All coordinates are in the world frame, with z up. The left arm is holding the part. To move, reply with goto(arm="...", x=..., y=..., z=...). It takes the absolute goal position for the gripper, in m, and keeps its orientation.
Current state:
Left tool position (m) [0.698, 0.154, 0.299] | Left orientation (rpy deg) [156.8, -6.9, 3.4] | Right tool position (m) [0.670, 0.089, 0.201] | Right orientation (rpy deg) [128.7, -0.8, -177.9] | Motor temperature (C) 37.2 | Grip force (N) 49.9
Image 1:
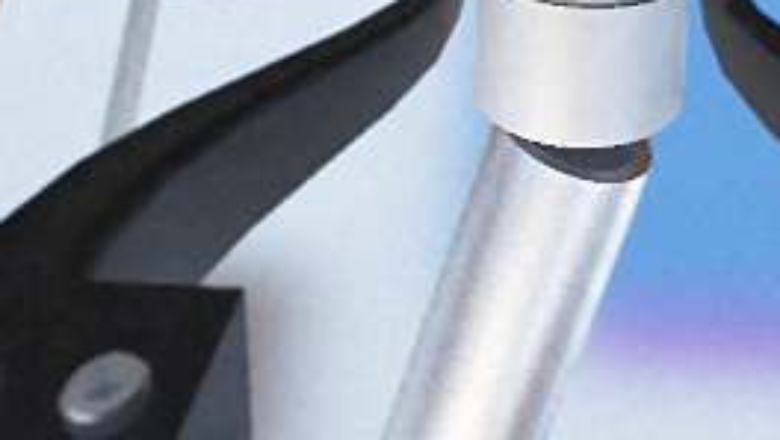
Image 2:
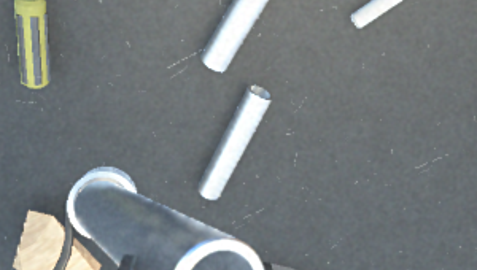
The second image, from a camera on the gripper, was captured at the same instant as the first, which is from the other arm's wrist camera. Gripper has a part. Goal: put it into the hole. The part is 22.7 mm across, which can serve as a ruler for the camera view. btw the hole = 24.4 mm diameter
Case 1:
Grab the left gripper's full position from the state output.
[0.698, 0.154, 0.299]
